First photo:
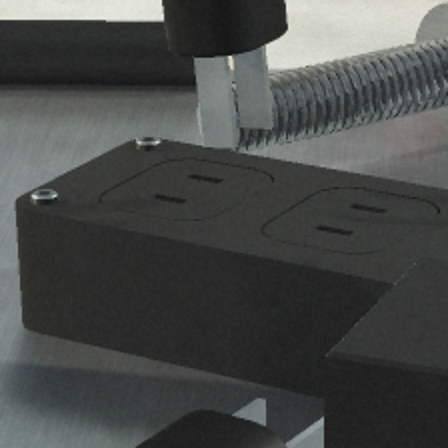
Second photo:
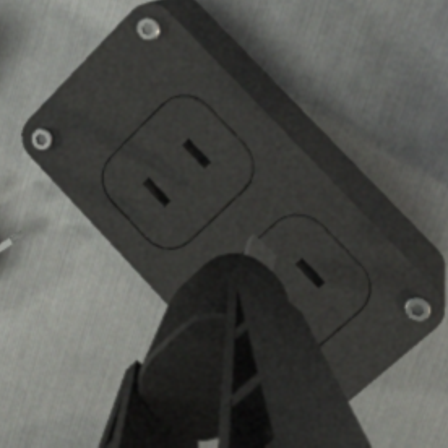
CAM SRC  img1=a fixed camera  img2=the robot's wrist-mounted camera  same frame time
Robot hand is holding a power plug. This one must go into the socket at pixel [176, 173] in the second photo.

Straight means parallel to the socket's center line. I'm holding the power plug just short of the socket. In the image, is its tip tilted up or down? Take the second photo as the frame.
Up

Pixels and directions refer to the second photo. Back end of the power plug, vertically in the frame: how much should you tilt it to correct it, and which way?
4°, up

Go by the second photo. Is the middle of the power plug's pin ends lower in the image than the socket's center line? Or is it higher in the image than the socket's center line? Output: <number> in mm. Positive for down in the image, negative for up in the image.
+14.9

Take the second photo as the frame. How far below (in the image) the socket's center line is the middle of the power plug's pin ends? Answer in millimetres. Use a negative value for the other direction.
+14.9

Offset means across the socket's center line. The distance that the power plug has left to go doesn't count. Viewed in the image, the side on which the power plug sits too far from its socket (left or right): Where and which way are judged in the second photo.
Right

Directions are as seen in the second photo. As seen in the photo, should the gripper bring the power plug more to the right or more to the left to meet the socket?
It should bring it more to the left.

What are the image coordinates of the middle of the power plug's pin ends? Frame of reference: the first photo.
(239, 139)

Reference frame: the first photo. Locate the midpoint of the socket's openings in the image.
(351, 219)

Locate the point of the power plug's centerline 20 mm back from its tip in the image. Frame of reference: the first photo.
(227, 29)

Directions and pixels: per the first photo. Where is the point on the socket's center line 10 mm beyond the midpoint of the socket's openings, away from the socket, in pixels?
(351, 166)

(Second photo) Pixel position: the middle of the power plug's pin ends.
(240, 266)

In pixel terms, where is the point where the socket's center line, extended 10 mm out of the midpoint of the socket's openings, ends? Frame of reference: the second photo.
(162, 185)

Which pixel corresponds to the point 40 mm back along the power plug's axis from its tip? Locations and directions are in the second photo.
(207, 375)

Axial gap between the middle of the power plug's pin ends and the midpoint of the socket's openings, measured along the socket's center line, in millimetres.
11.8 mm

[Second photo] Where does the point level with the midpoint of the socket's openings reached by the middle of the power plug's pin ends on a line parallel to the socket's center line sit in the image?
(252, 247)

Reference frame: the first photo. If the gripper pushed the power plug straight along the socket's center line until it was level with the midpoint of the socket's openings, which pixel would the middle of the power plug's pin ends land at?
(240, 200)

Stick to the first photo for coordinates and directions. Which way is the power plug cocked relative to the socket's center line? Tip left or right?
Right

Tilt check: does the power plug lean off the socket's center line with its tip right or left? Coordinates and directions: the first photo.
Right
